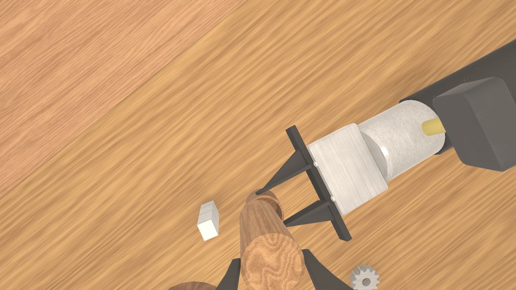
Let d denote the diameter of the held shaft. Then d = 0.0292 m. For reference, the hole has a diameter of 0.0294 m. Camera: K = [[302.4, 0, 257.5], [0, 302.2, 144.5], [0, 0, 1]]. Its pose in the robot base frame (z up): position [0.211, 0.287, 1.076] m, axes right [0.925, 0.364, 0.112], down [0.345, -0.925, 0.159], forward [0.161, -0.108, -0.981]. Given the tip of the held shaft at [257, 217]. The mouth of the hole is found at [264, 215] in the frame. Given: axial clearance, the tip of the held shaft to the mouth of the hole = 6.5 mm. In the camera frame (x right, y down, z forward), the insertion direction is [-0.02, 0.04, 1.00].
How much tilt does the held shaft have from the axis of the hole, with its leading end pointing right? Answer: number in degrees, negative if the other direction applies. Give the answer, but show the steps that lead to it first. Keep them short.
Leading end at [257, 217]
50 mm back along its center line: [262, 233]
If it were straight, that would be at [259, 233]
The difference has a component of 3.2 px right
At about 1.56 px/mm, that's 3.2 / 1.56 = 2.1 mm
Its rear end leans asin(2.1 / 50) = 2° that way, so its leading end points left
So: -2

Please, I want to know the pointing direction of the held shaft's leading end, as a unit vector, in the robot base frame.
[0.11, -0.17, -0.98]

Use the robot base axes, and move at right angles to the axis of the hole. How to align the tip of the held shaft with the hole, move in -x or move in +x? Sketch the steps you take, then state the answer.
Move right ≈ 5.7 mm, along [0.93, 0.36, 0.09]
Move down in the image ≈ -0.5 mm, along [0.34, -0.92, 0.19]
x: 5.7 × 0.93 + -0.5 × 0.34 = 5.1 mm
So: +x

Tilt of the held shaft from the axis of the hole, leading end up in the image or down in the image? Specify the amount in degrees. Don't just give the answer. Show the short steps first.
Leading end at [257, 217]
50 mm back along its center line: [262, 233]
If it were straight, that would be at [259, 233]
The difference has a component of 0.1 px up in the image
At about 1.57 px/mm, that's 0.1 / 1.57 = 0.1 mm
Its rear end leans asin(0.1 / 50) = 0° that way
So: 0°

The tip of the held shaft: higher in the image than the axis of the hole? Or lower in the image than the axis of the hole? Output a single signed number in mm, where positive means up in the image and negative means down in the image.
-0.5
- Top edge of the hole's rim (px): [264, 197]
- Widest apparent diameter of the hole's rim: 36 px
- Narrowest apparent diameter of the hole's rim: 35 px
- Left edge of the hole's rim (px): [246, 215]
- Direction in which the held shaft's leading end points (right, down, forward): [-0.07, 0.04, 1.00]
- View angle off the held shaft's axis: 12°
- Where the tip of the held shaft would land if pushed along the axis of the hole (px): [257, 215]
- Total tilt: 2°
